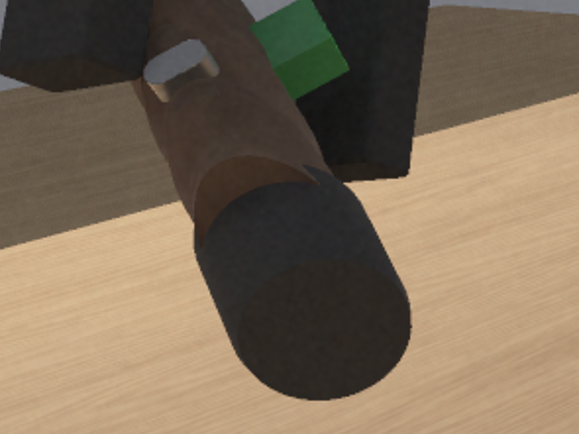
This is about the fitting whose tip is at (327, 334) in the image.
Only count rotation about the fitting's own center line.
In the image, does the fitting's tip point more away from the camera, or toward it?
toward
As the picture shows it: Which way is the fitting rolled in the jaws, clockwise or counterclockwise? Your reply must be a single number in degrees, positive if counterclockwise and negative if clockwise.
-27
